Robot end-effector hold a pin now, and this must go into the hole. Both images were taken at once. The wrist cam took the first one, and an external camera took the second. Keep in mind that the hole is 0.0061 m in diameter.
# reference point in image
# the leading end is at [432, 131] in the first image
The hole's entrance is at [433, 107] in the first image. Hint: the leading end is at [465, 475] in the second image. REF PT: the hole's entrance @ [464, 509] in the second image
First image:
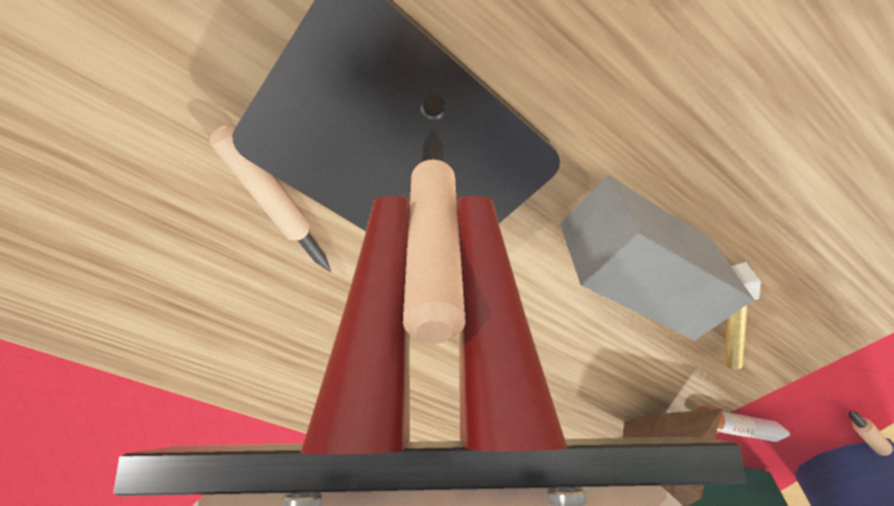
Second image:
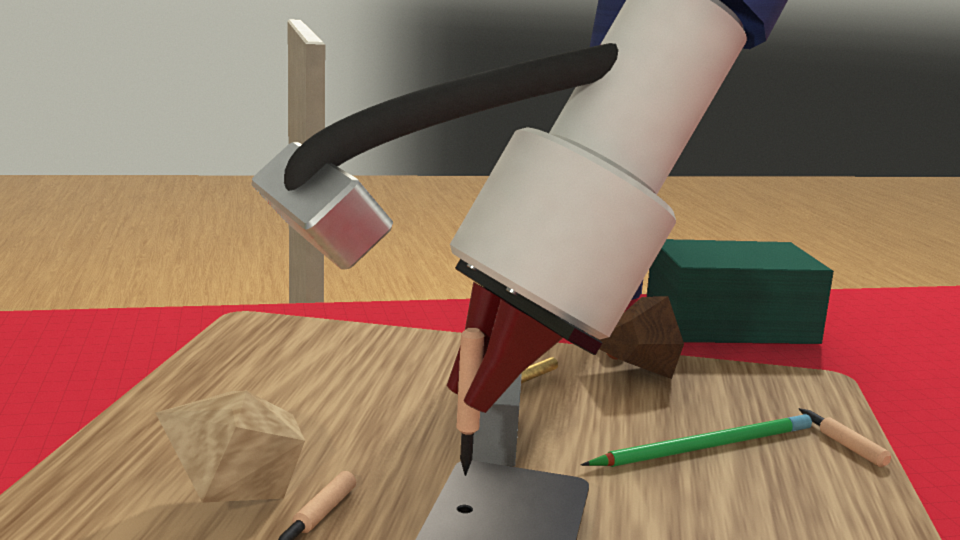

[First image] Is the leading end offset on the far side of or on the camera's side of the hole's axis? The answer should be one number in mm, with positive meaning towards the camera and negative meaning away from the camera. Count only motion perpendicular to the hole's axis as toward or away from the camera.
0.7
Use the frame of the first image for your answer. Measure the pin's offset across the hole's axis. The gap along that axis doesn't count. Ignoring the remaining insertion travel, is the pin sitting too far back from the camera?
No.
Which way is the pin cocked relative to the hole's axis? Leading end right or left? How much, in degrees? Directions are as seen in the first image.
0°
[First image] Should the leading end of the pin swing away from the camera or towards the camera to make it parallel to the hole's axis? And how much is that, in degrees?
0°
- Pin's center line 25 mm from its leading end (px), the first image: [433, 184]
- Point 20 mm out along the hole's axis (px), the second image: [467, 467]
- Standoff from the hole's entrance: 16.5 mm
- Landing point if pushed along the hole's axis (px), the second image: [463, 509]
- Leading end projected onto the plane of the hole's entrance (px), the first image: [432, 105]
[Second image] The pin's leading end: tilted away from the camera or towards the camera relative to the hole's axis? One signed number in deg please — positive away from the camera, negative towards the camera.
0
